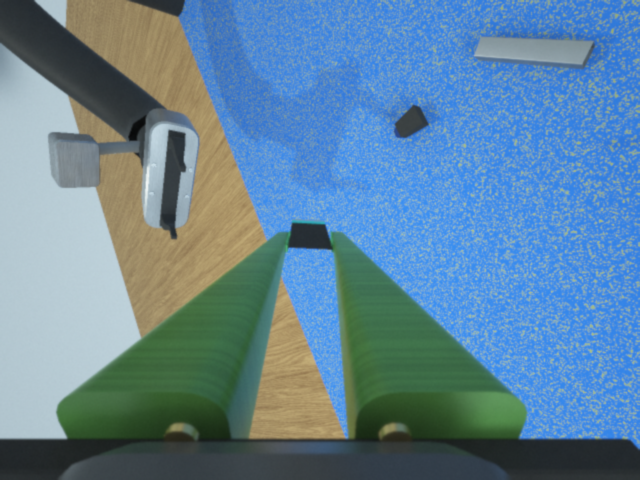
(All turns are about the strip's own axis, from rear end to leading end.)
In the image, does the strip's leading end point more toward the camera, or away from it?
Away
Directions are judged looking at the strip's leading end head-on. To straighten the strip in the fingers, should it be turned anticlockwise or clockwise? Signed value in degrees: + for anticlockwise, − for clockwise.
-4
